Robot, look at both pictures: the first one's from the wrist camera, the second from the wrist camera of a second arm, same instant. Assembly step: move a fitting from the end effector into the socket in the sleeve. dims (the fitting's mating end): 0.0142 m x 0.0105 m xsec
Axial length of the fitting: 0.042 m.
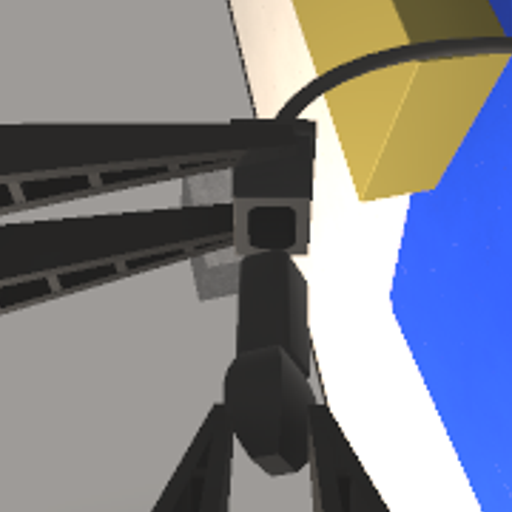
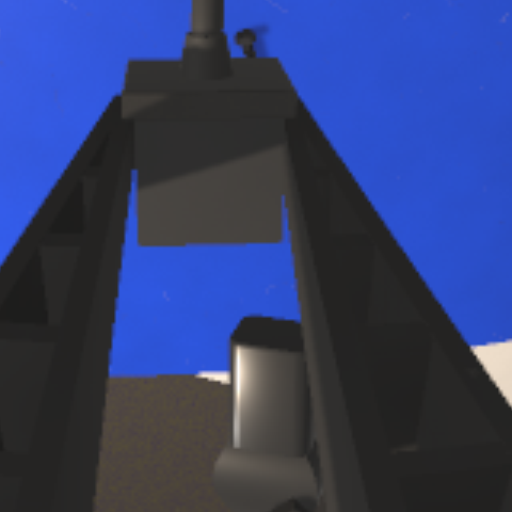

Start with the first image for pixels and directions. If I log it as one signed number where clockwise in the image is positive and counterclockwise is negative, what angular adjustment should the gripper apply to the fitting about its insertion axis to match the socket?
23°
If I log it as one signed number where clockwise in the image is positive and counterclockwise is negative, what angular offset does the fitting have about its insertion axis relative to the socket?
-23°
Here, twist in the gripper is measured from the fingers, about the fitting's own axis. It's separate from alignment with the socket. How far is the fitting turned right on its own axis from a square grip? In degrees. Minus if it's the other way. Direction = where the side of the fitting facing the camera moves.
-23
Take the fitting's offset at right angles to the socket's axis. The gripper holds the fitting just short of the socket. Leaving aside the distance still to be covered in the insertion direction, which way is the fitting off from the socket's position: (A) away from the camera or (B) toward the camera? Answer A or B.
B
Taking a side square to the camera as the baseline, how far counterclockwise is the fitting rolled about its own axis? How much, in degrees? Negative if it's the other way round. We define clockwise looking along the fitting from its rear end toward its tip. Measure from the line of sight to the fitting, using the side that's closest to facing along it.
23
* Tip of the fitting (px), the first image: x=273, y=272
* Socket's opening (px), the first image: x=272, y=228
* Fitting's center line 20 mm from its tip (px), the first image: x=273, y=358
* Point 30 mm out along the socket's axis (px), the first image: x=271, y=340
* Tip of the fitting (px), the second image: x=275, y=333
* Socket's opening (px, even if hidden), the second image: x=207, y=222
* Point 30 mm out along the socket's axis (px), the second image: x=210, y=382
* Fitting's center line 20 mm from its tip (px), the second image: x=274, y=428
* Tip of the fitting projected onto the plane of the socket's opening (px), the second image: x=277, y=219
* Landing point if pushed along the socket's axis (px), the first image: x=274, y=195
